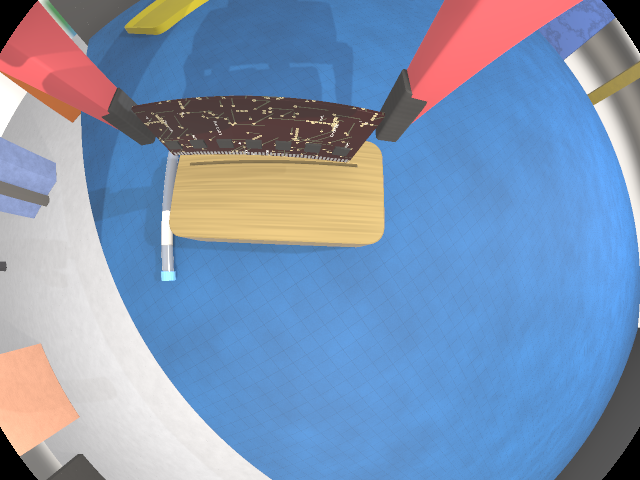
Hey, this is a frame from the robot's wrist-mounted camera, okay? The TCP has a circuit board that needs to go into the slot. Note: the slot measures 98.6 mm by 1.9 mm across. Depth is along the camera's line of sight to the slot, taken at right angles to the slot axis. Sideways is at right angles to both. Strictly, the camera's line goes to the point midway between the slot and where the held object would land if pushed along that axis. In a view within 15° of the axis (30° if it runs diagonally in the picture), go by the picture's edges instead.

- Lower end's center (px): (258, 153)
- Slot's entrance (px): (268, 161)
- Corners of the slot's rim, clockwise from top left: (193, 162), (353, 163), (353, 166), (192, 165)
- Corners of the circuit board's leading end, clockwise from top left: (178, 152), (343, 159), (343, 162), (177, 155)
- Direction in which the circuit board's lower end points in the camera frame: [-0.18, 0.07, 0.98]
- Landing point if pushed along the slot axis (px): (260, 159)
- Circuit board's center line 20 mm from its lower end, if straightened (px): (249, 135)

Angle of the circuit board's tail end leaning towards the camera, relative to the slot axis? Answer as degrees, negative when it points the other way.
4

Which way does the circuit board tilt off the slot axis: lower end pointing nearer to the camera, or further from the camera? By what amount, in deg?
Further, 4 degrees

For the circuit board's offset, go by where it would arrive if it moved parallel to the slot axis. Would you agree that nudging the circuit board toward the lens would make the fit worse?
No

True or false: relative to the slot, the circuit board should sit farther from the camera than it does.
False

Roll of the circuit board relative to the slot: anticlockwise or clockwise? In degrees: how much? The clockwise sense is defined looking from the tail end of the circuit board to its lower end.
0 degrees

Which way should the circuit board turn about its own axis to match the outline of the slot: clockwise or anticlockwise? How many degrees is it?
0 degrees

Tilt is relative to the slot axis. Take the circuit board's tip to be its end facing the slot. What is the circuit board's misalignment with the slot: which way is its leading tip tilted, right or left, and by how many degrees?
Left, 6 degrees

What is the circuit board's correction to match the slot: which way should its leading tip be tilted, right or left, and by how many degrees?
Right, 6 degrees
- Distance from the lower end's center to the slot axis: 4.9 mm
